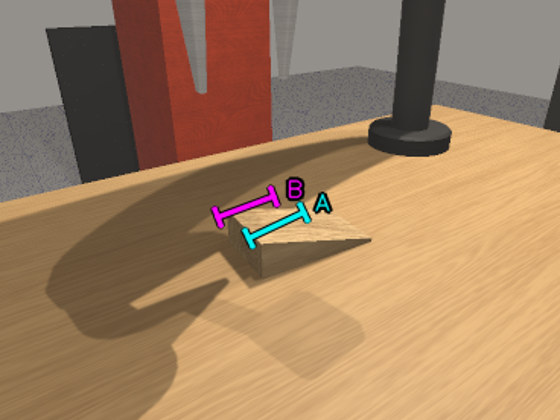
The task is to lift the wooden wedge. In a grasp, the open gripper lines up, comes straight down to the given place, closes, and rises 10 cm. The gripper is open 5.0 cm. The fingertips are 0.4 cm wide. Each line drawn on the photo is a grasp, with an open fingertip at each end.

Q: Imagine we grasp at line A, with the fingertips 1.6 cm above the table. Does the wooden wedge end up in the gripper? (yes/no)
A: no
